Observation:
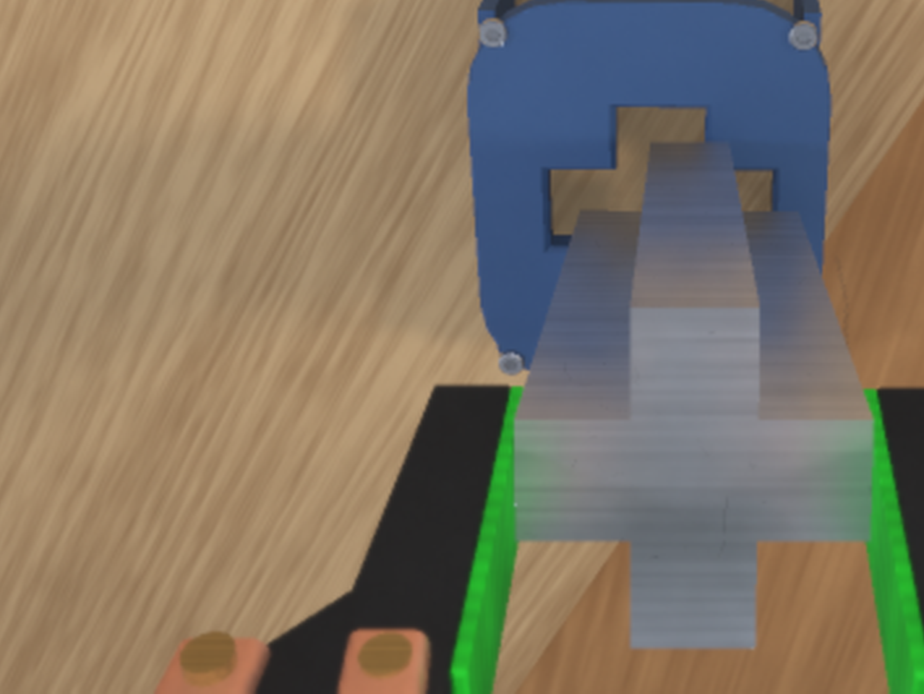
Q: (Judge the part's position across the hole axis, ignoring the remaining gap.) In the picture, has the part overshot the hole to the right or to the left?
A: It has overshot to the right.

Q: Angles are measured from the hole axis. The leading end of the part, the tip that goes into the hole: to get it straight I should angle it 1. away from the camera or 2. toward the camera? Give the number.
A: 2

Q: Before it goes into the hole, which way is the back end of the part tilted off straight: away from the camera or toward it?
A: The back end is tilted 15° toward the camera.

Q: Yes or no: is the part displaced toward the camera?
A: No

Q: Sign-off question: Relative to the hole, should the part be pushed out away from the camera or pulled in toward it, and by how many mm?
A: In toward the camera, 3.1 mm
